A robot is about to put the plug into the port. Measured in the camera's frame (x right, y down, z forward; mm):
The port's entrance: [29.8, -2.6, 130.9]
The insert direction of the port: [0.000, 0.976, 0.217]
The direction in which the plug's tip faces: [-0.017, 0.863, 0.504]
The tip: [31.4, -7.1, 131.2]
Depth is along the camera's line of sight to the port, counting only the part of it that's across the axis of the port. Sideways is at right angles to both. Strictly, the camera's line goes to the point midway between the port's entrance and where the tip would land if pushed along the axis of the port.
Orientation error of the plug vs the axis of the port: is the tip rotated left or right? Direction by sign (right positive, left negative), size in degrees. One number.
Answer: -5

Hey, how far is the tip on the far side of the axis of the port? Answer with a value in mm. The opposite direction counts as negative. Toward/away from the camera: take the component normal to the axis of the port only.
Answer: 1.6

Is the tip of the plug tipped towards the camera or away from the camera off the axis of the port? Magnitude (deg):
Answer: Away, 17°

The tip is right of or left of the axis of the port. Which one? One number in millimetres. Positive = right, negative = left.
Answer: 1.3
